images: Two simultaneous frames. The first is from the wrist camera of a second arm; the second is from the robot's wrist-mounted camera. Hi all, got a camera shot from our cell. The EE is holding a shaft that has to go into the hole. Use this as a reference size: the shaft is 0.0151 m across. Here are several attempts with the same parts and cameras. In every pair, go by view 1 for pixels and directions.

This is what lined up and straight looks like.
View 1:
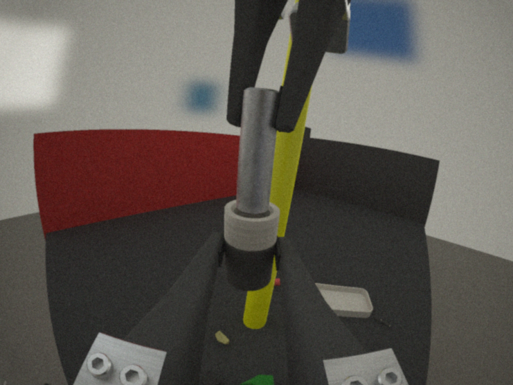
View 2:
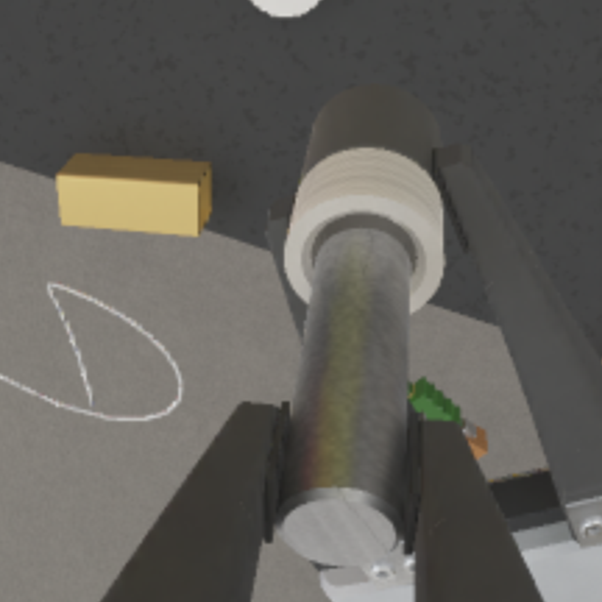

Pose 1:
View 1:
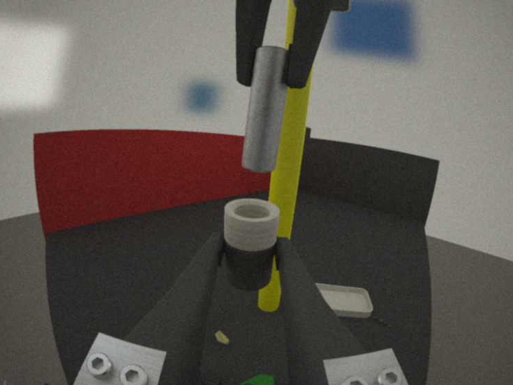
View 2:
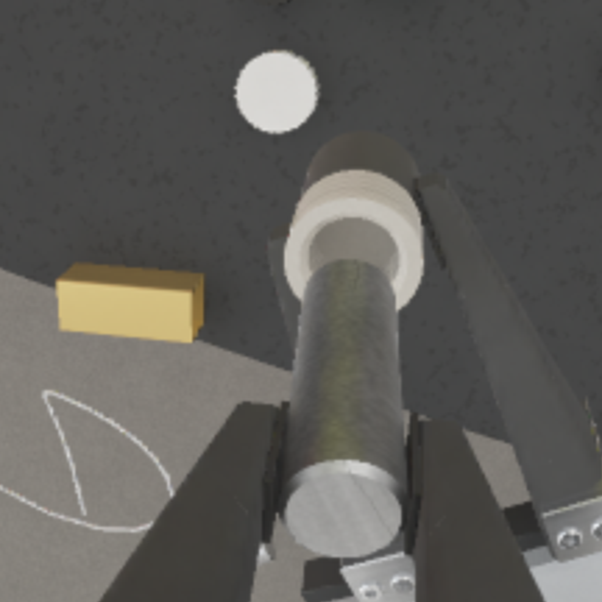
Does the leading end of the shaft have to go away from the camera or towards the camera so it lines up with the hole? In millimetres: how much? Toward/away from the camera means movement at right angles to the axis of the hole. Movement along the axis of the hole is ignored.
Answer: 2 mm towards
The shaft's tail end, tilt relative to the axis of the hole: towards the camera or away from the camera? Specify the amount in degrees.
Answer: 1 degree towards
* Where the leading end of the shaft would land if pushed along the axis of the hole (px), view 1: (255, 206)
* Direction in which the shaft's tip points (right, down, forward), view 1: [-0.14, 0.91, 0.39]
